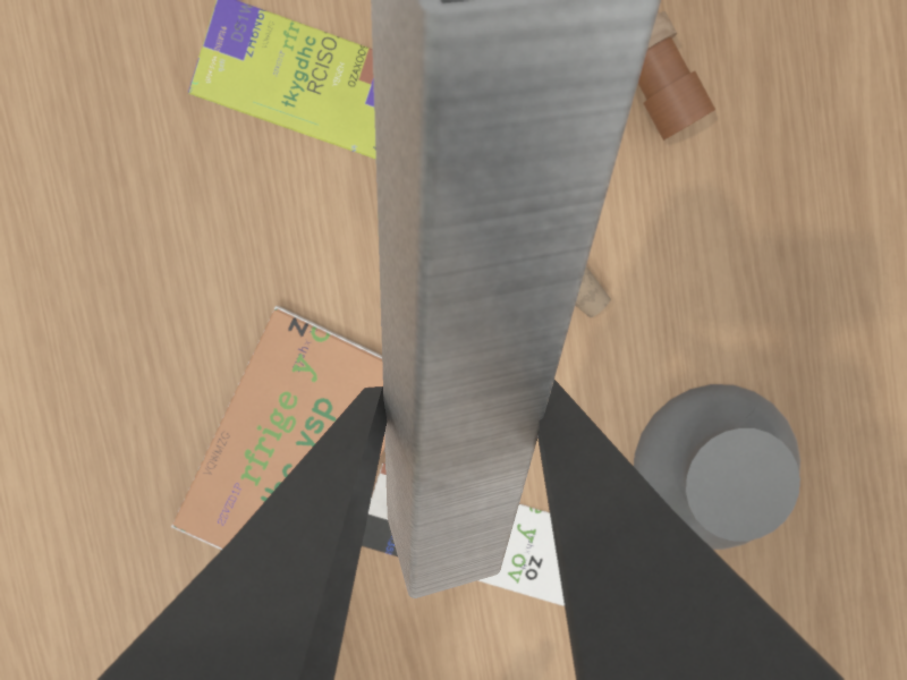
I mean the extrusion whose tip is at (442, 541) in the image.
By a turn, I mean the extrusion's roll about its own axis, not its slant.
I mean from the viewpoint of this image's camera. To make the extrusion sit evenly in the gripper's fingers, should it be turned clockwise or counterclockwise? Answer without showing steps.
clockwise
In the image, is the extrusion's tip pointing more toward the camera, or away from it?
away
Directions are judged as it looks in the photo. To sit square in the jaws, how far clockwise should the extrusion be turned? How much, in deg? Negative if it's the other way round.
+16
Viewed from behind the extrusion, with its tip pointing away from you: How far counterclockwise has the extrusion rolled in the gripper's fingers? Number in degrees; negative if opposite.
+16
